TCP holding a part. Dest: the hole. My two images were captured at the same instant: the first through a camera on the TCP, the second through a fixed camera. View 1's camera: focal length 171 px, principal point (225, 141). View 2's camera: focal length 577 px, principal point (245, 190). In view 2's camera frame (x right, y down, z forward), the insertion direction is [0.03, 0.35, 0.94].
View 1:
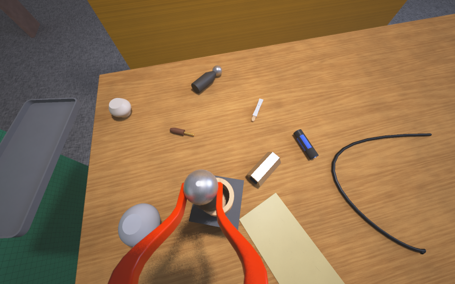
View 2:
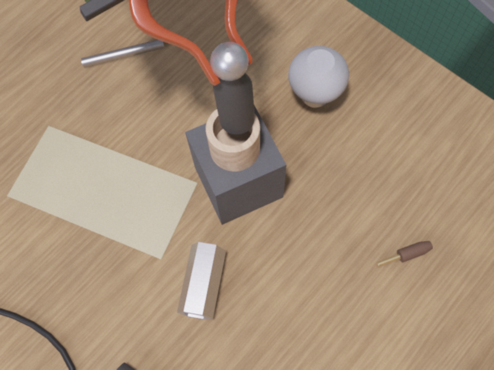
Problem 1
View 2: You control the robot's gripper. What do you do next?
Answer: Shift the part 3.2 mm to the left and 5.0 mm toward the viewer. Then push it straight in.
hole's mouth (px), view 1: (215, 195)
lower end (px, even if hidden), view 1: (210, 198)
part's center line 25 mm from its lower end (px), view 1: (207, 195)
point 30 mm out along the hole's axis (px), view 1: (213, 189)
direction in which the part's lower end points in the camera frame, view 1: [0.00, 0.42, 0.91]
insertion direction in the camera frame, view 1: [0.01, 0.44, 0.90]
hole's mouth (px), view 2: (232, 127)
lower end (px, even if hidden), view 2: (237, 118)
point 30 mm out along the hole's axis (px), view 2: (230, 103)
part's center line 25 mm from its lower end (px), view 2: (234, 98)
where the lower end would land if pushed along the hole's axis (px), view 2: (237, 119)
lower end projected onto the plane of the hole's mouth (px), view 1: (210, 198)
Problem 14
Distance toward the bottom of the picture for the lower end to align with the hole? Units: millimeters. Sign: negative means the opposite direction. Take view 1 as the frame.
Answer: -2.8
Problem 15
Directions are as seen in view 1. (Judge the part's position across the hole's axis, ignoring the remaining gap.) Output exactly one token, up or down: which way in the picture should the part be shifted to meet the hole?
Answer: up
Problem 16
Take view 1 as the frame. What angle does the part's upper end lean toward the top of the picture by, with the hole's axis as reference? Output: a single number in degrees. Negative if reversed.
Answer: -1
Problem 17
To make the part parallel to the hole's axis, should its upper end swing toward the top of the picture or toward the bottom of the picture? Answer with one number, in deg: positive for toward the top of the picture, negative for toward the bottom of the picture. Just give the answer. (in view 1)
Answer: 1
